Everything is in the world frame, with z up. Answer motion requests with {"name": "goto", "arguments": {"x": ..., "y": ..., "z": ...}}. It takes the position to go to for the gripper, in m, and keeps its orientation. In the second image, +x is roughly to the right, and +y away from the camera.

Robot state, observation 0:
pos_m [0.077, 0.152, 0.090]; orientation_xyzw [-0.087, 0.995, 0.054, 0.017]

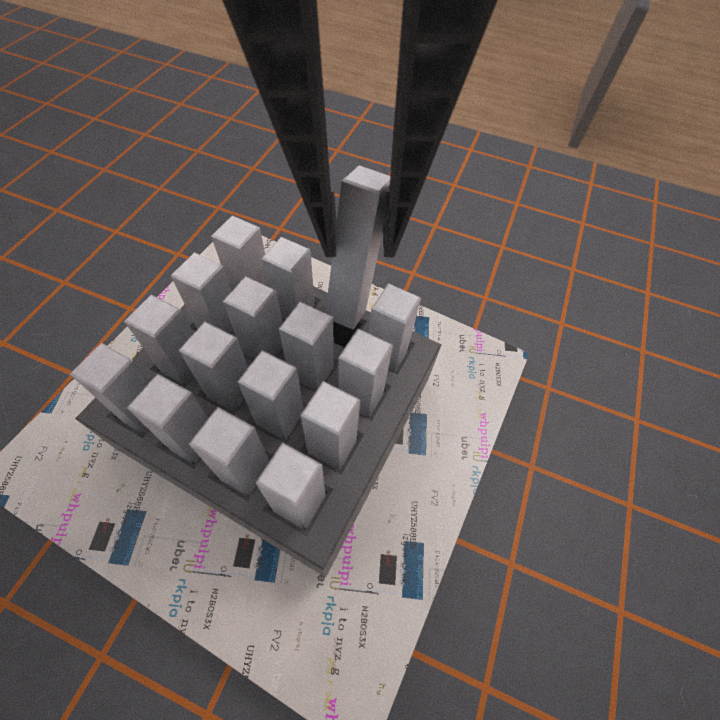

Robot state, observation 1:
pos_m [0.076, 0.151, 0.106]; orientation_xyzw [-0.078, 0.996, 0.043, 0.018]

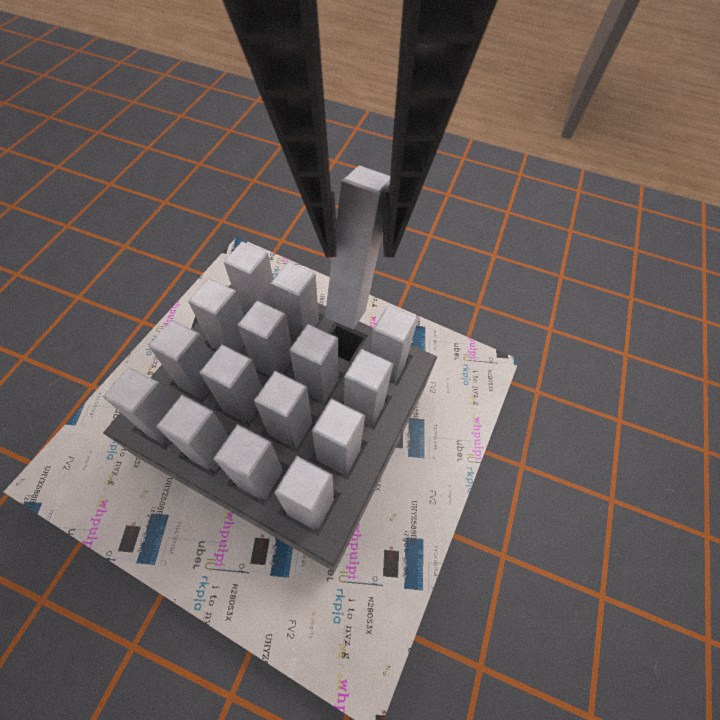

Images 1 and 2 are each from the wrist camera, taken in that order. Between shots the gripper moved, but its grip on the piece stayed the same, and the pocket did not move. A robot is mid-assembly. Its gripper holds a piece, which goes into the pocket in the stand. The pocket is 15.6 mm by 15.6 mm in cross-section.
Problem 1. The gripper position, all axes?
[0.076, 0.151, 0.106]
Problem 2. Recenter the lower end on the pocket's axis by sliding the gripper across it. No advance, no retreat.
{"name": "goto", "arguments": {"x": 0.075, "y": 0.149, "z": 0.106}}
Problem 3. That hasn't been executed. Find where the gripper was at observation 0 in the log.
[0.077, 0.152, 0.090]
